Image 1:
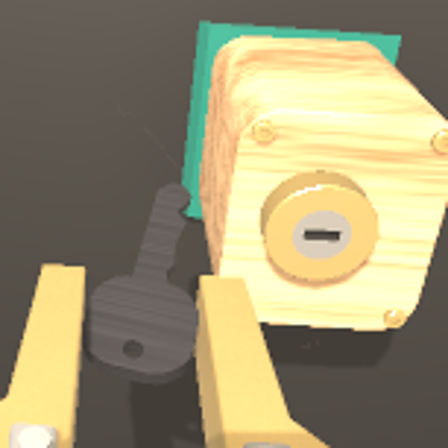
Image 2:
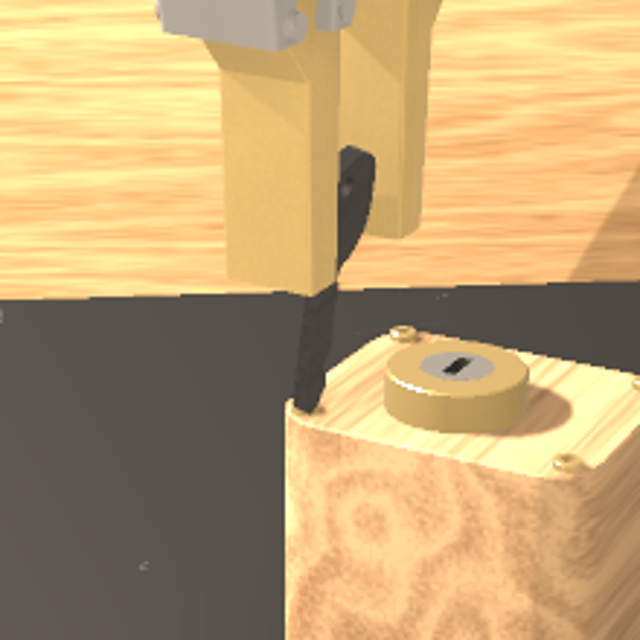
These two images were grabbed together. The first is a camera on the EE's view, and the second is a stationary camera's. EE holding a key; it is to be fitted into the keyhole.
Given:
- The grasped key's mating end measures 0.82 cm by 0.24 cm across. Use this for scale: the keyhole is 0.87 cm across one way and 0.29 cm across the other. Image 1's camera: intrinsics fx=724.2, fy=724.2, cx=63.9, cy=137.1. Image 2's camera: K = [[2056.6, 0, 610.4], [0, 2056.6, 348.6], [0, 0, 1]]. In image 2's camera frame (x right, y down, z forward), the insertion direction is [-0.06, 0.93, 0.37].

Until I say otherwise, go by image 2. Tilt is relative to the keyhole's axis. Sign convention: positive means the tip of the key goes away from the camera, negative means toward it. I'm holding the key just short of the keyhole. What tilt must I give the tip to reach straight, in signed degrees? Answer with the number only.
-17
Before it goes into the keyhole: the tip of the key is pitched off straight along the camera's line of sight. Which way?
Away from the lens
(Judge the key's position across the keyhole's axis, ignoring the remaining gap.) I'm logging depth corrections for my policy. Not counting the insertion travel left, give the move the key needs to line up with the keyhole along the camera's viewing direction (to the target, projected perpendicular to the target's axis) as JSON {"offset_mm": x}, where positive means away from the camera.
{"offset_mm": 27.5}
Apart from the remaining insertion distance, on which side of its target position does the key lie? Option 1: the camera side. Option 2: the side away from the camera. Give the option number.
1
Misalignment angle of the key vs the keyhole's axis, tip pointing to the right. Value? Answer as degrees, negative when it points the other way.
-6
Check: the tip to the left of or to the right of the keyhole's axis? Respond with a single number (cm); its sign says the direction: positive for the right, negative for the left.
-2.72
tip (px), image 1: (177, 187)
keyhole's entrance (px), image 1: (321, 235)
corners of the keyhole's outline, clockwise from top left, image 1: (304, 229), (340, 231), (338, 241), (302, 239)
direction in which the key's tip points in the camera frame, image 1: [0.29, -0.60, 0.75]
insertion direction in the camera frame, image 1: [0.08, -0.43, 0.90]
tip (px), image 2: (307, 408)
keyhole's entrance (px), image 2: (457, 366)
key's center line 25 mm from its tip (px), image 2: (322, 296)
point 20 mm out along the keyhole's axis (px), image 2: (460, 267)
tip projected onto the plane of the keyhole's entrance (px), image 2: (307, 422)
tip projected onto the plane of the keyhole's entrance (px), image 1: (176, 182)
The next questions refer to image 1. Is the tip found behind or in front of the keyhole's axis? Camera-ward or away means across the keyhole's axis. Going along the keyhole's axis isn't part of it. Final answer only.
in front
